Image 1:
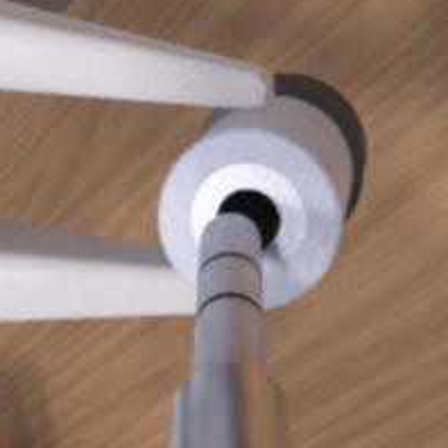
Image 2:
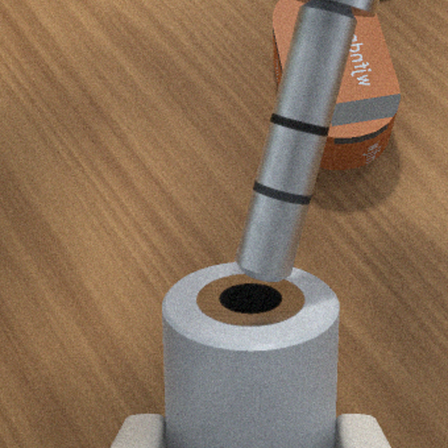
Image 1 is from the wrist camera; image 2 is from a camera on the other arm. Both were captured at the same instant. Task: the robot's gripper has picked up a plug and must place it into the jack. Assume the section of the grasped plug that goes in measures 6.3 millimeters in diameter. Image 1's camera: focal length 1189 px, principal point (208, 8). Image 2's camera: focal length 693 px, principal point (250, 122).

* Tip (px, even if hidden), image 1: (229, 236)
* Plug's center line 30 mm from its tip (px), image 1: (230, 414)
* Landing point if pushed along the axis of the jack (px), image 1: (234, 228)
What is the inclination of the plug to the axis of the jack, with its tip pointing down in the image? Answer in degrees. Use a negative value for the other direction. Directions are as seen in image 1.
-15
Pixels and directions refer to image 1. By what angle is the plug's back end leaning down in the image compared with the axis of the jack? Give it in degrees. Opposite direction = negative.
15
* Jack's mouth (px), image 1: (248, 220)
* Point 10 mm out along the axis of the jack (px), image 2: (250, 215)
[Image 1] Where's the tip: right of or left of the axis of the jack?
Left
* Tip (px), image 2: (260, 274)
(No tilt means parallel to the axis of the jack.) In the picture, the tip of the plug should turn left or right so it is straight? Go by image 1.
right
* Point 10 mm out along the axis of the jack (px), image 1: (235, 241)
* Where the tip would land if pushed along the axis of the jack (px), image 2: (260, 304)
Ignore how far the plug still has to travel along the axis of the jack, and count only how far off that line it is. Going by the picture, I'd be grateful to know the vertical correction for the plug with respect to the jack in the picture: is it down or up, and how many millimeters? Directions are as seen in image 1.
Up, 1.0 mm
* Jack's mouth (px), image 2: (250, 298)
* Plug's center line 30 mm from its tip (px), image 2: (330, 5)
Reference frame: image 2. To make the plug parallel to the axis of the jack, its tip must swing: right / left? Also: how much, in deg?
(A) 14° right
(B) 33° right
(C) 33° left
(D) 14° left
A
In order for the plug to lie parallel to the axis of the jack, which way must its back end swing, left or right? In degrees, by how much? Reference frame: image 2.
Left, 14°
